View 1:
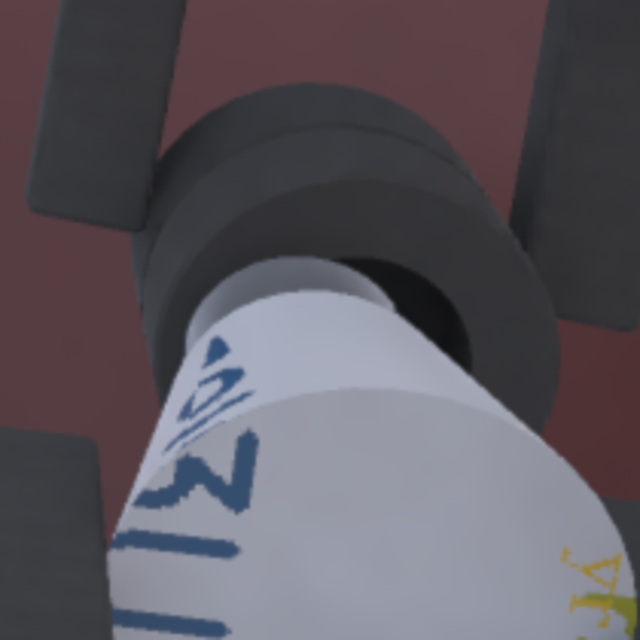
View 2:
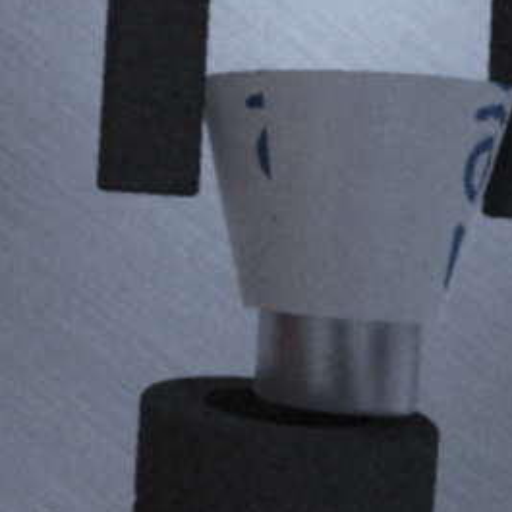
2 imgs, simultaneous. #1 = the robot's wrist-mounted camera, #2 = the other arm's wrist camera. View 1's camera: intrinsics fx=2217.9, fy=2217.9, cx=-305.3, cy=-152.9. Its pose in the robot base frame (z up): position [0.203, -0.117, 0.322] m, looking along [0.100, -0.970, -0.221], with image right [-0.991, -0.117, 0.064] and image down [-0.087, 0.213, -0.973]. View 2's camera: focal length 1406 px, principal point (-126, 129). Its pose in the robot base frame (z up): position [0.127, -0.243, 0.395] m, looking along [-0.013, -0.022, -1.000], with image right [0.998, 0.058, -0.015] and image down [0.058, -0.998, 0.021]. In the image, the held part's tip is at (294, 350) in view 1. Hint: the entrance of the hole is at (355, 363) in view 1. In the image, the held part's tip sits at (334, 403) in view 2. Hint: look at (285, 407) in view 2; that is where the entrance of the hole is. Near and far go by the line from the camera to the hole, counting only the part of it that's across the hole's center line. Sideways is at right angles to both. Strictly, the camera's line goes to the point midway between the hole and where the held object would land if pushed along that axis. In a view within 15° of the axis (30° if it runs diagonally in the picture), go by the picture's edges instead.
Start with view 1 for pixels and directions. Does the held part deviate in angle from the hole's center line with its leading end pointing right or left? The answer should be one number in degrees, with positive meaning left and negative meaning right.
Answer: -3
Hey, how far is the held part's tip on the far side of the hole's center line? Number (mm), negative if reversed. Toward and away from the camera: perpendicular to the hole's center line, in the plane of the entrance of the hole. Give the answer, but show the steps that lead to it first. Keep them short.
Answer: View 1: leading end at (294, 350), hole at (355, 363)
View 2: leading end at (334, 403), hole at (285, 407)
Let g be the gap along the axis, d the offset away from view 1's camera, and s the offset to the right in view 1
s ≈ -3.8 mm
In view 1 it looks -2.3 mm out along the axis: 0.43 g + 0.9 d + 0.02 s = -2.3
In view 2 it looks 0.9 mm out along the axis: 0.98 g + 0.15 d - 0.14 s = 0.9
Solving: g = 0.8 mm, d = -2.9 mm
Answer: -2.9
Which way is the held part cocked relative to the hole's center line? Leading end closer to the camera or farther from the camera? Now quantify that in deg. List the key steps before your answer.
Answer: Leading end at (294, 350)
30 mm back along its center line: (358, 599)
If it were straight, that would be at (368, 558)
The difference has a component of 37.1 px farther from the camera
At about 15.61 px/mm, that's 37.1 / 15.61 = 2.4 mm
Its rear end leans asin(2.4 / 30) = 5° that way, so its leading end points closer to the camera
Answer: Closer, 5 degrees
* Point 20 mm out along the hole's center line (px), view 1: (410, 493)
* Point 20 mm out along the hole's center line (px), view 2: (299, 210)
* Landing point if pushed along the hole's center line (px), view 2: (334, 411)
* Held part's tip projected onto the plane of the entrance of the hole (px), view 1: (292, 345)
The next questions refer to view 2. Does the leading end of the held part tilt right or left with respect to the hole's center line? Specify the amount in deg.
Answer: Right, 1 degree
